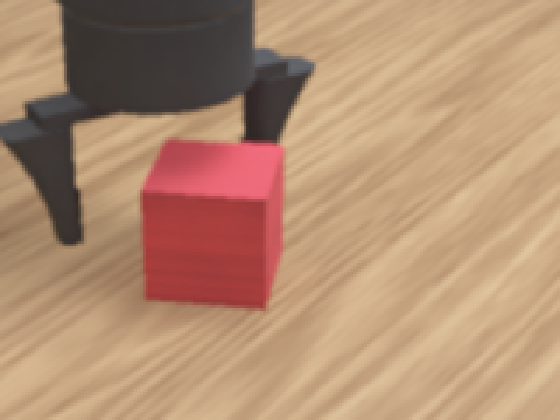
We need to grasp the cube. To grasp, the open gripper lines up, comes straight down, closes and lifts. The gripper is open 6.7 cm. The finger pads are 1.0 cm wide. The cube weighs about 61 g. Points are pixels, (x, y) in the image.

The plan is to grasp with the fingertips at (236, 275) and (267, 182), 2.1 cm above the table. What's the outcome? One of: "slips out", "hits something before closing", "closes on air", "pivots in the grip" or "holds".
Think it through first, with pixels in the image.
Way in: clear.
The fingers overlap it by 2.0 cm from their tips.
Width at the pads: 4.0 cm
Once gripped, the pads press on it head-on.
Weight: about 61 g
Center of mass: (214, 222), 1.3 cm horizontally from the middle of where it's gripped
The pads can hold that.
Answer: holds
